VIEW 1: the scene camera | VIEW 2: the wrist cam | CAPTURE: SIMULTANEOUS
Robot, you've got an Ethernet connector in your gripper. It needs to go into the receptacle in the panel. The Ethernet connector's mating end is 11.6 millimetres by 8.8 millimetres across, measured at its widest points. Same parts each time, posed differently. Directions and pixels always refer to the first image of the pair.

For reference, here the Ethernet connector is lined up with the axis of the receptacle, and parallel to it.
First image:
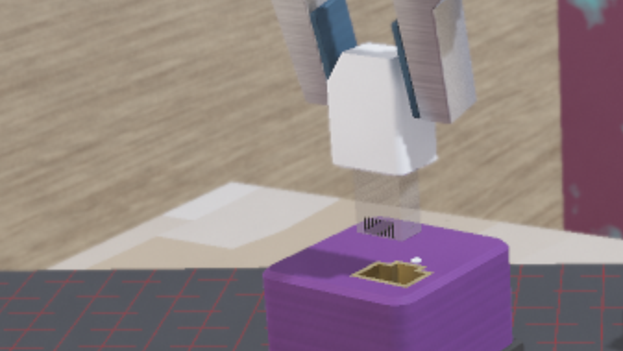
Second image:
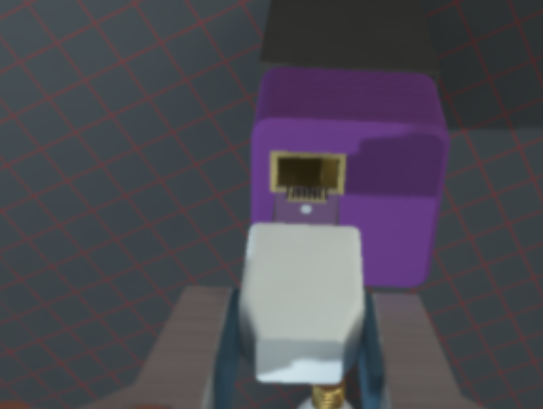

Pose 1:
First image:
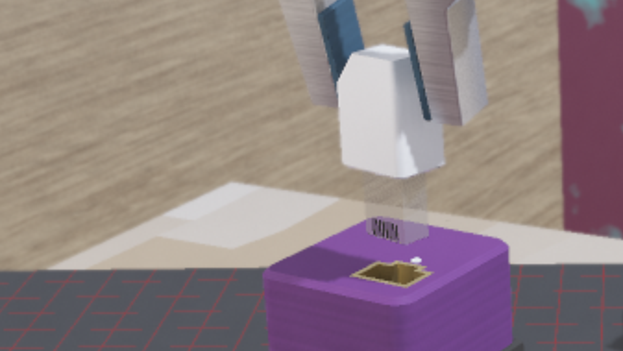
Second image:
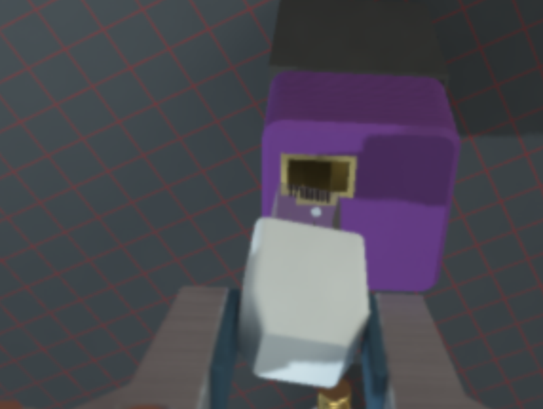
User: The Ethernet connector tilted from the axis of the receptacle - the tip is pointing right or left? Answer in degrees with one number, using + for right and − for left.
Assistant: 0
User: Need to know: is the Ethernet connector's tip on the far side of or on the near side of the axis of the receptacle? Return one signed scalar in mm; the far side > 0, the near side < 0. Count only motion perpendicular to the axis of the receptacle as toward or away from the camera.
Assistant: -1.3
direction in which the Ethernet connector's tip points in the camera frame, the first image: [0.03, 0.95, 0.32]

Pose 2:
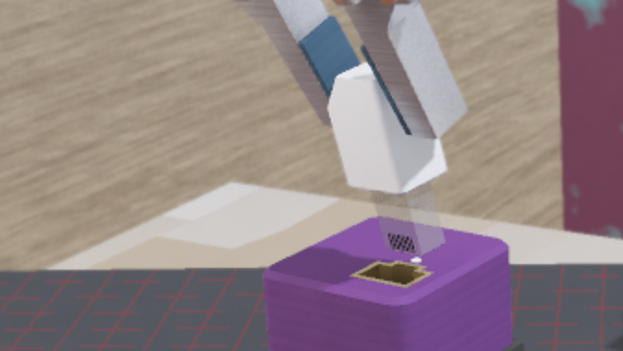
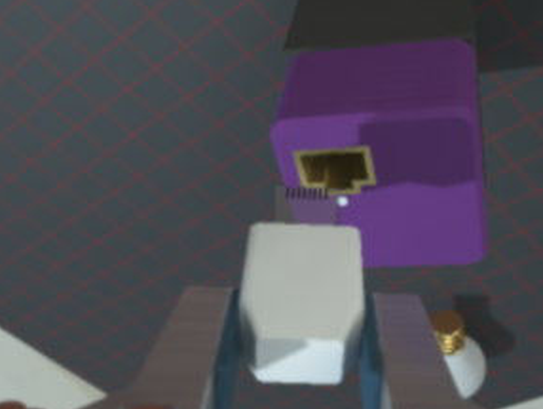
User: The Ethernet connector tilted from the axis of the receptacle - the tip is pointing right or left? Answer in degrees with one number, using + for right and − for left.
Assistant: 11
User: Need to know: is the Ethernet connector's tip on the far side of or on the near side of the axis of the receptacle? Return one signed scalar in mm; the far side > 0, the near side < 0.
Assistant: -1.4
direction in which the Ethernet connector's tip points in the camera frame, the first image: [0.22, 0.91, 0.35]

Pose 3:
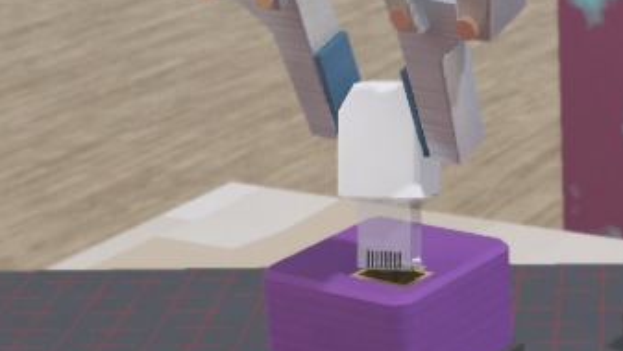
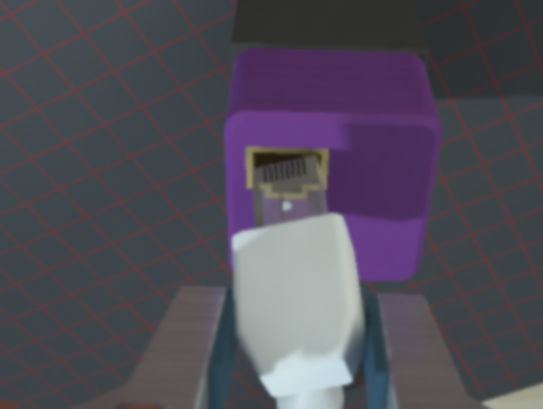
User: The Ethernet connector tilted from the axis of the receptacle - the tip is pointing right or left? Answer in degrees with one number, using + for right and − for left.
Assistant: -3
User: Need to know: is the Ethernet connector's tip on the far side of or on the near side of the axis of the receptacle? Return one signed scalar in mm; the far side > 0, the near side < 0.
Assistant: 0.0
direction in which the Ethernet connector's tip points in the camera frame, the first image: [0.00, 0.99, 0.12]
